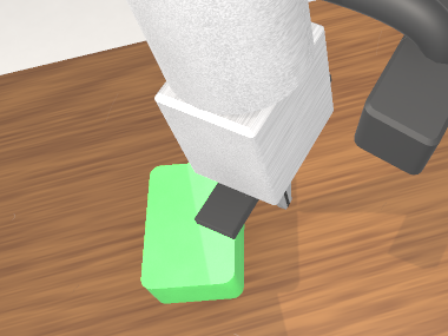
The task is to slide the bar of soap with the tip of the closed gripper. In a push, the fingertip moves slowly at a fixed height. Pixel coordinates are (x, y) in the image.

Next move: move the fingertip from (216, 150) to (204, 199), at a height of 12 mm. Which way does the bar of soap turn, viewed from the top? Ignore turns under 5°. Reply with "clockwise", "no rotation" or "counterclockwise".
no rotation
